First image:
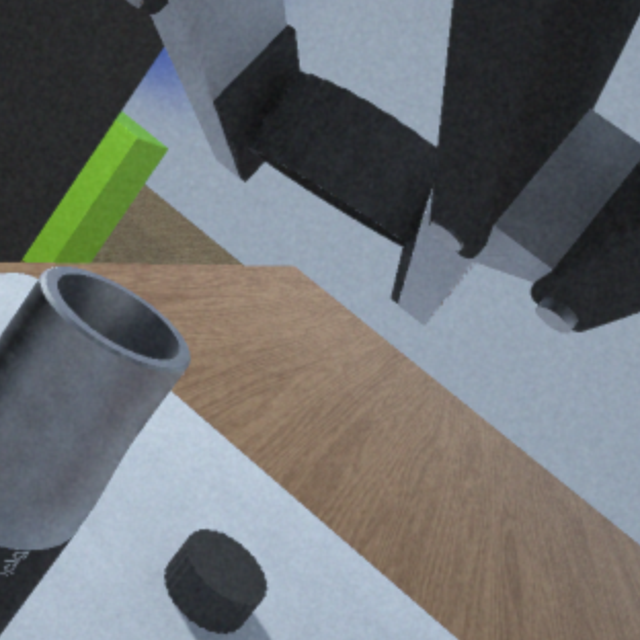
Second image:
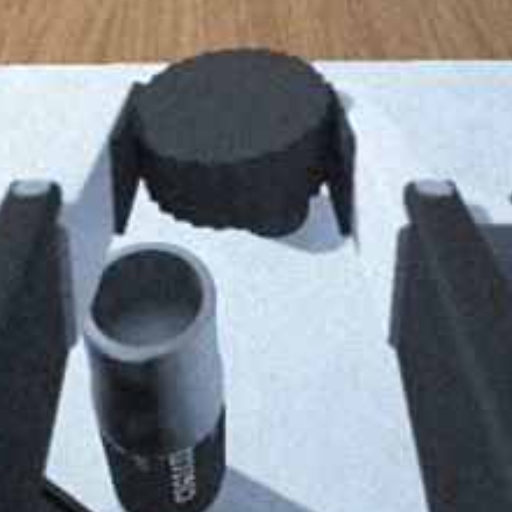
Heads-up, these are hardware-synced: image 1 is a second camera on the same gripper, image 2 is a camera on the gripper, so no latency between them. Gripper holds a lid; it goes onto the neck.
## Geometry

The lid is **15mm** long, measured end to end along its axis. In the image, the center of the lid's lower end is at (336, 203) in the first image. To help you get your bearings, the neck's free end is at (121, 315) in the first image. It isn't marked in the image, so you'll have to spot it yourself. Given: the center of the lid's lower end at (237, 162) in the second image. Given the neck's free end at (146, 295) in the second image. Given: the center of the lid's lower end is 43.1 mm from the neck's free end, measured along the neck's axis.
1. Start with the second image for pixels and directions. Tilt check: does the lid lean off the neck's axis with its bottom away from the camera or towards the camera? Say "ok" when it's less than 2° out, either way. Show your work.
If it were straight, the lid would be seen about 45° from end-on
It's seen about 51° from end-on
Its top leans 51 - 45 = 6° away from the camera, so its bottom points towards the camera
So: towards

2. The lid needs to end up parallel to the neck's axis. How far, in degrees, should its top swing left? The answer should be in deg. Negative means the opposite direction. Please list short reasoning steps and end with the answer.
Bottom at (237, 162)
10 mm back along its center line: (231, 121)
If it were straight, that would be at (237, 124)
The difference has a component of 5.7 px left
At about 5.34 px/mm, that's 5.7 / 5.34 = 1.1 mm
Its top leans asin(1.1 / 10) = 6° that way, so its bottom points right
So: -6

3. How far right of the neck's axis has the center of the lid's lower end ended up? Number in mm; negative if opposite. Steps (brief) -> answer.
Bottom at (237, 162), neck at (146, 295)
Gap along the axis ≈ 43.1 mm
Pushed straight on, it lands at (236, 294)
Its miss has a component of 89.9 px right
Scale that way ≈ 4.28 px/mm
Offset = 89.9 / 4.28 = 21.0 mm
So: 21.0
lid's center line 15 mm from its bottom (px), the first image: (379, 132)
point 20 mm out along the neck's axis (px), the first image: (178, 234)
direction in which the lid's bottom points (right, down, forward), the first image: [-0.52, 0.85, 0.05]
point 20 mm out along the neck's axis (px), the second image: (139, 240)
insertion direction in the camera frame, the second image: [0.00, 0.78, 0.63]
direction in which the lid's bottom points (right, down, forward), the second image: [0.12, 0.83, 0.55]
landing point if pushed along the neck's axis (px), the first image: (201, 384)

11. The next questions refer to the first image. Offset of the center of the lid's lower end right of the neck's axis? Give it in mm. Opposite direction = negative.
20.1

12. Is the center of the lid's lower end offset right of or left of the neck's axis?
right
